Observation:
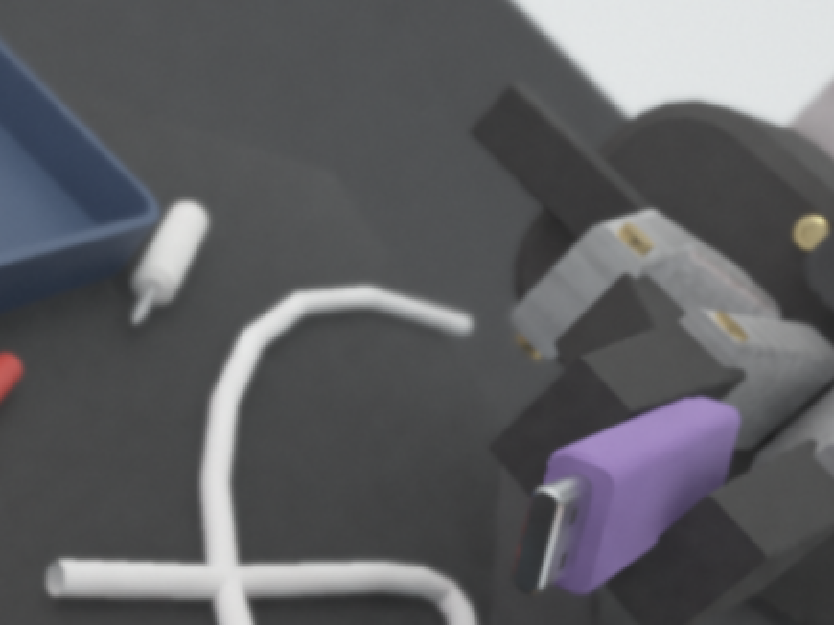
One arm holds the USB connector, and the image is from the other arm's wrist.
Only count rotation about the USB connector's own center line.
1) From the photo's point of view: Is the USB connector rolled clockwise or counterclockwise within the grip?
Counterclockwise
